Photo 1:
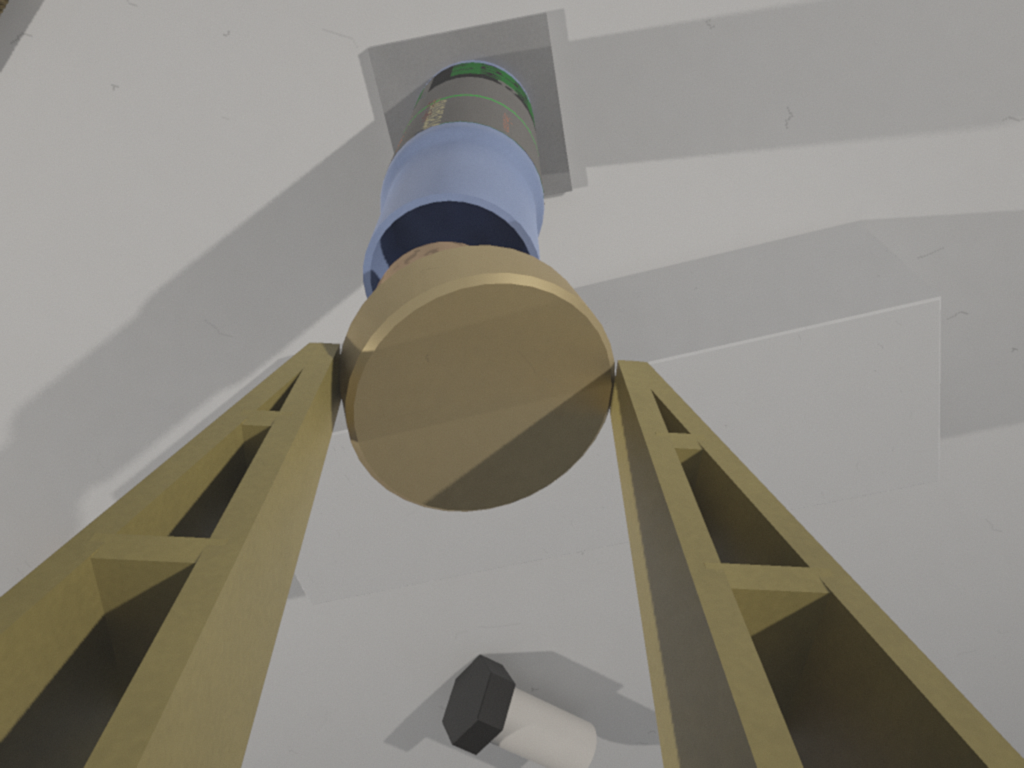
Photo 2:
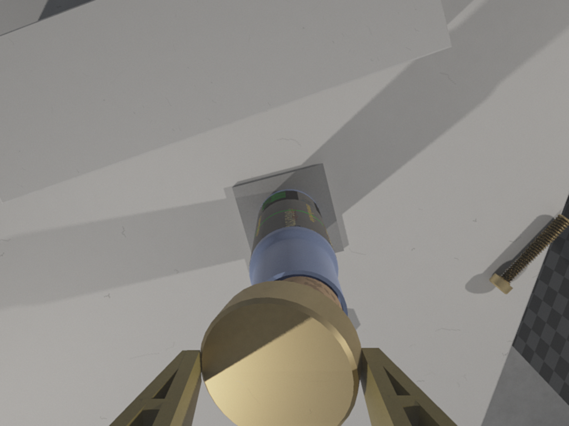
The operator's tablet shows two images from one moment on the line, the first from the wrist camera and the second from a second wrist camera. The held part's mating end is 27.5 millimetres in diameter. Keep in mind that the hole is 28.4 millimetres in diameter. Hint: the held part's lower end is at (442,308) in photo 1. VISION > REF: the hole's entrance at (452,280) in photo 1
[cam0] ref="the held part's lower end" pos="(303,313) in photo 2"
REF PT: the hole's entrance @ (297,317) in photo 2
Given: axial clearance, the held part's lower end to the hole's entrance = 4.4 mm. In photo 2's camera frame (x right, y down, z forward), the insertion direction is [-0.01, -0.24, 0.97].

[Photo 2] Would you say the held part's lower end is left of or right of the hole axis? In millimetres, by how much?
1.7 mm right
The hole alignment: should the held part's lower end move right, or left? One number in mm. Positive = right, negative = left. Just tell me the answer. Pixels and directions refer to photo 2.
-1.7
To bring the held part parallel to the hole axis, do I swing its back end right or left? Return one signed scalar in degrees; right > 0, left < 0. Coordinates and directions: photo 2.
15
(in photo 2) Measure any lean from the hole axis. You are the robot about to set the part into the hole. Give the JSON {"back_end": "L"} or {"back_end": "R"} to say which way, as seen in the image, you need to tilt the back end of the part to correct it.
{"back_end": "R"}
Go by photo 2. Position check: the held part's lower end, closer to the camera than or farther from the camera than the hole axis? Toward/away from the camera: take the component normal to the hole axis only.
Closer
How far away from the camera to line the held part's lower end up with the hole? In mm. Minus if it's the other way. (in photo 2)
3.2
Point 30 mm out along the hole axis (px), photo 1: (440,365)
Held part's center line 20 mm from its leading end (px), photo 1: (468,364)
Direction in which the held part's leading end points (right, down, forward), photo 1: [-0.26, -0.50, 0.83]
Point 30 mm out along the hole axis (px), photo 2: (303,373)
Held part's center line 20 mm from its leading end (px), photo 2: (286,348)
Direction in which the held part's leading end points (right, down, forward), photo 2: [0.25, -0.24, 0.94]
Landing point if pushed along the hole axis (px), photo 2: (302,307)
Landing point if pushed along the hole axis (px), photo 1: (444,297)
